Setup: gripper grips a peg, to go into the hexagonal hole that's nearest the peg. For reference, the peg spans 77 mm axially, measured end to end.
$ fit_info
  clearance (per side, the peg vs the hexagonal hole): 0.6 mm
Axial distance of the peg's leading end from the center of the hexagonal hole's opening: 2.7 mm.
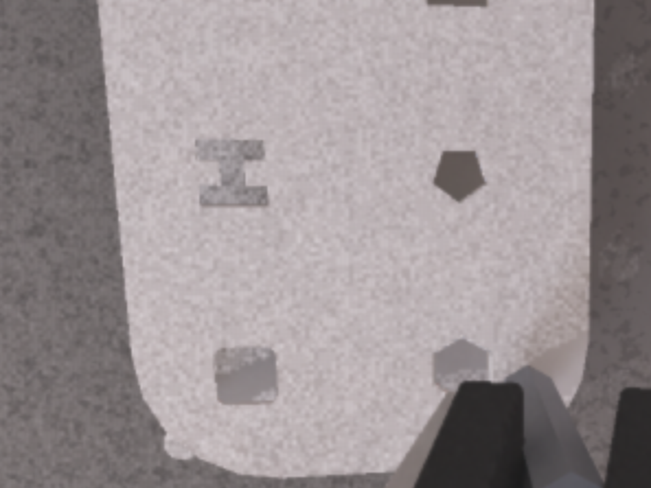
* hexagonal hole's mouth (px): (462, 368)
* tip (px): (527, 391)
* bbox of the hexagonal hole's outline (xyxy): [435, 339, 489, 397]
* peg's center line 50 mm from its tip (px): (551, 456)
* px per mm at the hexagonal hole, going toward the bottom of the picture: 6.5
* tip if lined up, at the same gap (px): (465, 373)
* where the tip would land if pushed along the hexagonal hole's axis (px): (524, 386)
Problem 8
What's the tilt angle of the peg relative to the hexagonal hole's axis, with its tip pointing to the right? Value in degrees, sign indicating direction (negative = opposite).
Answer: 8
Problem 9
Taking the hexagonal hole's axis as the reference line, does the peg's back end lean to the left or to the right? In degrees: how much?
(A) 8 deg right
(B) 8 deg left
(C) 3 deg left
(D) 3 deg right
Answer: B
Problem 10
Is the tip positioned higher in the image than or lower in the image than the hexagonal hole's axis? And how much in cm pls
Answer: lower, 0.35 cm
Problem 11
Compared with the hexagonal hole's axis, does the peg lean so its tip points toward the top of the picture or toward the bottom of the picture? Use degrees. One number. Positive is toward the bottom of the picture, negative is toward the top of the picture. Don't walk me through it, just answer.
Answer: 7
